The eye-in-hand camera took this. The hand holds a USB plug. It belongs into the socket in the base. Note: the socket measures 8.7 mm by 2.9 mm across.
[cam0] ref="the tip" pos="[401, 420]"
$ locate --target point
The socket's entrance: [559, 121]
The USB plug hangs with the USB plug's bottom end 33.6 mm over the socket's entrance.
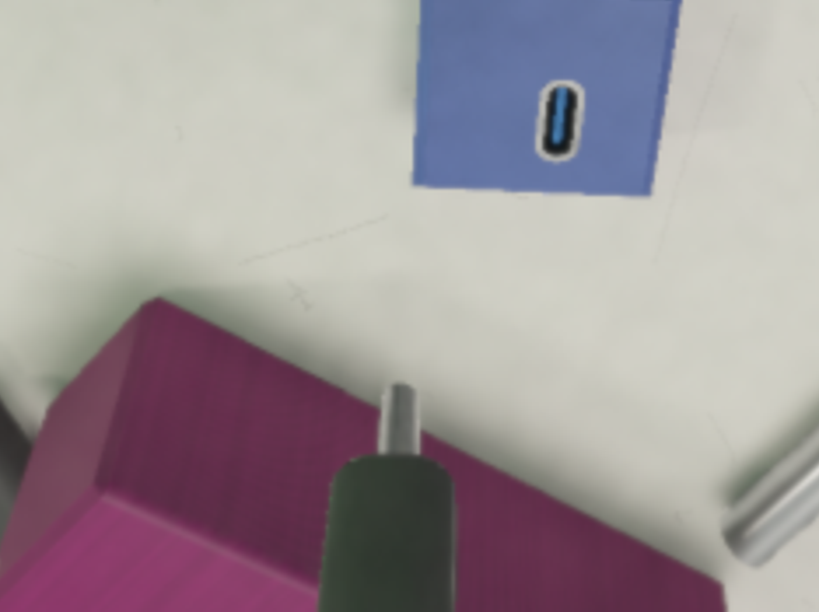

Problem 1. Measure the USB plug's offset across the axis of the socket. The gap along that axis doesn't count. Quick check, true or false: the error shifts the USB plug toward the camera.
True

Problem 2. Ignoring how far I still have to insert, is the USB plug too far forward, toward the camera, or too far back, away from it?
It's too far forward.

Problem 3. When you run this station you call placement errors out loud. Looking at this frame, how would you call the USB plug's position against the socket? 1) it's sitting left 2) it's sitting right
1

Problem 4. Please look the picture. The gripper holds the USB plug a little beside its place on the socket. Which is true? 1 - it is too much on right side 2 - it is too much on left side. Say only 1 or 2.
2
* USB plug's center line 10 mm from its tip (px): [392, 556]
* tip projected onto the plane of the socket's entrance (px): [422, 105]
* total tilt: 0°
